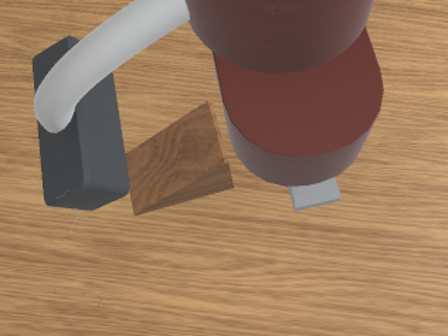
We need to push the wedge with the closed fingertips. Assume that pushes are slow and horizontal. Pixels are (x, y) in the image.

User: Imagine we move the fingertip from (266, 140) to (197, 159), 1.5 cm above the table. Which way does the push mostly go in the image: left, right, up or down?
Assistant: left

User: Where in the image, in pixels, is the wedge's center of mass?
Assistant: (189, 159)

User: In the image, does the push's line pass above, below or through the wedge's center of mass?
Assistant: Through it

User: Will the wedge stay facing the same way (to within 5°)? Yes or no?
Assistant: Yes
